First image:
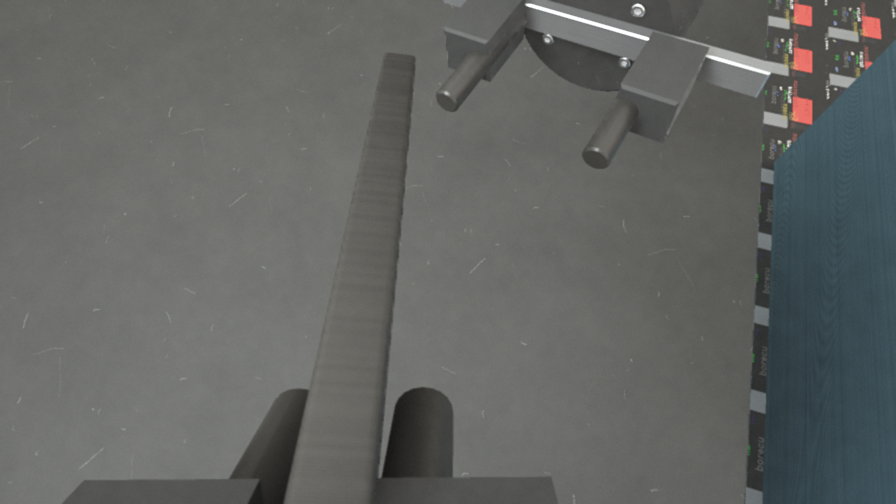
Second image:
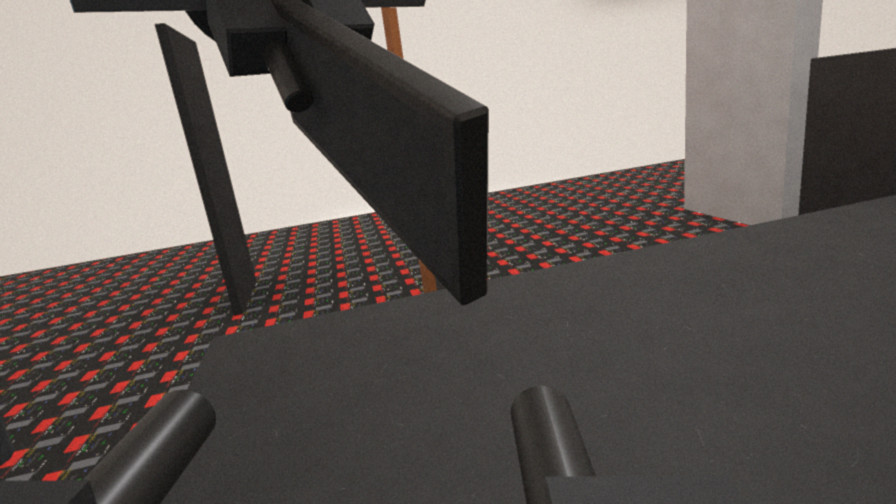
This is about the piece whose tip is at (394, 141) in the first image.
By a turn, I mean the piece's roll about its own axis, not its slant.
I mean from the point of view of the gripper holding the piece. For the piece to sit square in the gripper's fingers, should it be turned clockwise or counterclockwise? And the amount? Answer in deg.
Counterclockwise, 9 degrees
